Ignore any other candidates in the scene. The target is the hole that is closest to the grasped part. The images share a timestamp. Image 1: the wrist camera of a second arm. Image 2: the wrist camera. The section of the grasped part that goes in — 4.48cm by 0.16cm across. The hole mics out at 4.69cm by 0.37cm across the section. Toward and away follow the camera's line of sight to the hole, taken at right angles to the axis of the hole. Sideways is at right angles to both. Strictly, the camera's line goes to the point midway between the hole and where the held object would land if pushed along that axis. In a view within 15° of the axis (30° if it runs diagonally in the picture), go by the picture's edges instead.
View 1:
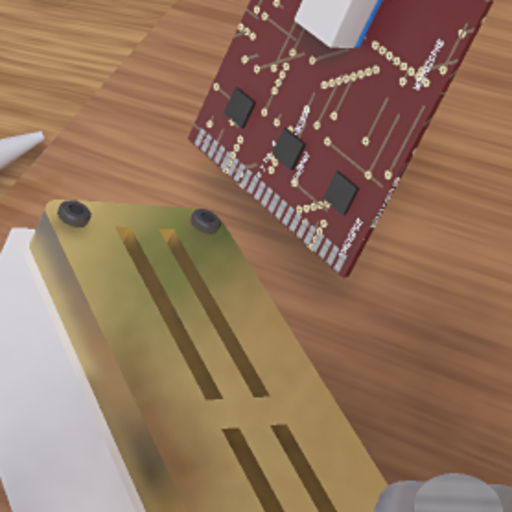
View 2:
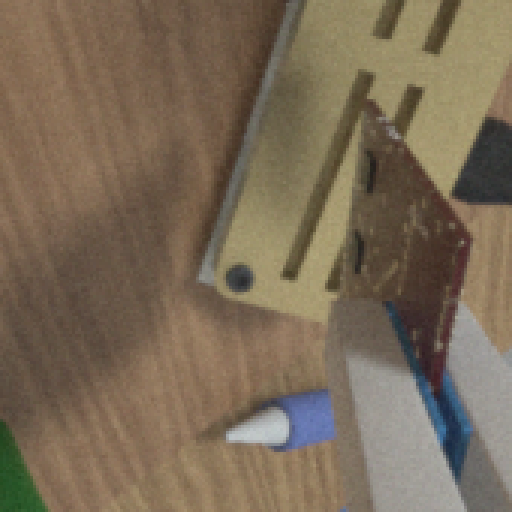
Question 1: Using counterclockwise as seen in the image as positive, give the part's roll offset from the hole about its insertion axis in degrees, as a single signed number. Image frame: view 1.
15
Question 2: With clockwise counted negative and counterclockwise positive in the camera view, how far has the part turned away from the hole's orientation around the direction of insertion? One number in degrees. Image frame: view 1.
+15°
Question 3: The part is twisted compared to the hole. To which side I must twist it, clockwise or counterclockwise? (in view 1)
Clockwise
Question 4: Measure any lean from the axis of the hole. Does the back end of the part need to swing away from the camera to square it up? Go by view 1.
No
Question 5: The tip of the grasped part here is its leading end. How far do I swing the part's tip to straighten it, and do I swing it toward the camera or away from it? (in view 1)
4°, away from the camera
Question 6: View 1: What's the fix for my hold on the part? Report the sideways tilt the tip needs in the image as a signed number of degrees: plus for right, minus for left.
-2°
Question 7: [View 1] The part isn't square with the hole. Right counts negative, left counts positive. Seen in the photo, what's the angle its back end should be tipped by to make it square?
-2°
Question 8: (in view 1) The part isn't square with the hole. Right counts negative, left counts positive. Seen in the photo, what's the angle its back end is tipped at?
2°
